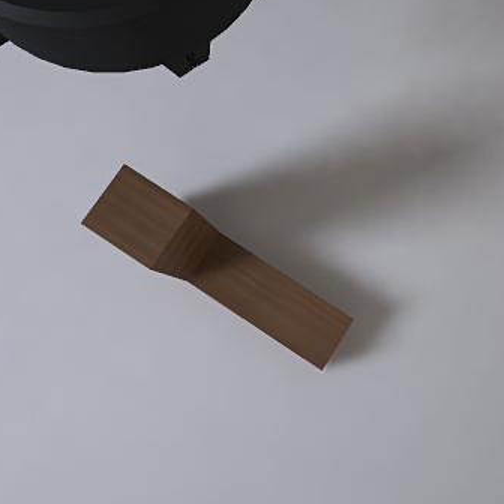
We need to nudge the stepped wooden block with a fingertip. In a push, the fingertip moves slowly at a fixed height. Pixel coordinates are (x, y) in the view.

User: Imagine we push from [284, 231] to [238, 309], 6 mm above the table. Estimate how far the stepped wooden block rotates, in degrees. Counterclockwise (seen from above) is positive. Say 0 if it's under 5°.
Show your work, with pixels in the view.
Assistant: In the view, it goes mostly down.
The center of mass is at [193, 250]. Projected to the push's height, it's at [202, 256].
The push's line passes right of the center of mass.
Pushing down, right of the center of mass, turns it clockwise.
Answer: -40
